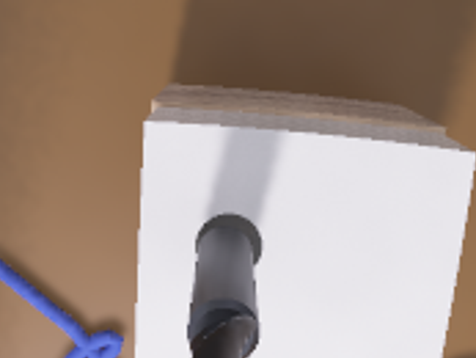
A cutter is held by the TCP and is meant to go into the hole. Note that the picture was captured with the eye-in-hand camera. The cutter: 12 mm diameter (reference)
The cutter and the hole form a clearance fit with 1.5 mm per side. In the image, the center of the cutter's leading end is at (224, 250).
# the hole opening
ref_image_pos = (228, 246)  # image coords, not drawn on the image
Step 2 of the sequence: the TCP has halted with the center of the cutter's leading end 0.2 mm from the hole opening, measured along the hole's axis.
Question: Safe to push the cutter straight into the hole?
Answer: Yes. It's lined up and straight, so guide it straight in.

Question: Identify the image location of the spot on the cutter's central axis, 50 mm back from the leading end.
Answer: (223, 335)

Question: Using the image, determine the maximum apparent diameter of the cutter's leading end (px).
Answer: 43 px

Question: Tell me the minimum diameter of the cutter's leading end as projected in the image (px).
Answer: 41 px

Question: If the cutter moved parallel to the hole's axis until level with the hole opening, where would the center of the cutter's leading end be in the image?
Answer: (224, 250)
